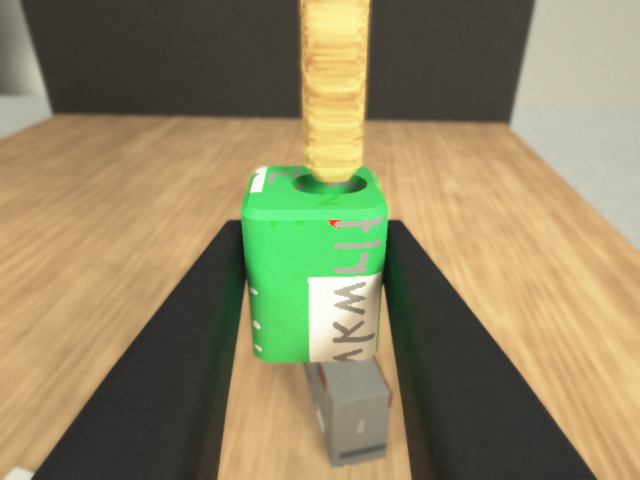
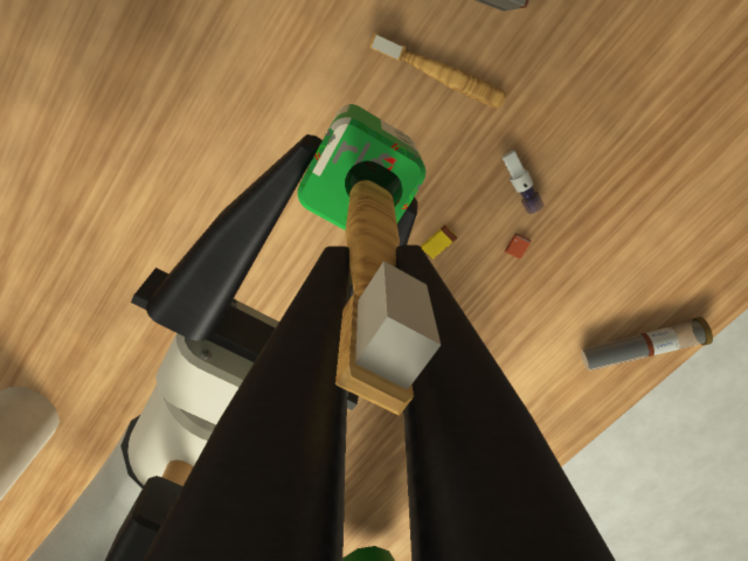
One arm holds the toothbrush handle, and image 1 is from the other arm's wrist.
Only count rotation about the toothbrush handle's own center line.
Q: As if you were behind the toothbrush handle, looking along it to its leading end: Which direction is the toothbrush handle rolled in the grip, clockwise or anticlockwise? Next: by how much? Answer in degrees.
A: 31.6° clockwise

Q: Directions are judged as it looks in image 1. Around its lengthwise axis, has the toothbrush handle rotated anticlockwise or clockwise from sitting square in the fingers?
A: Clockwise
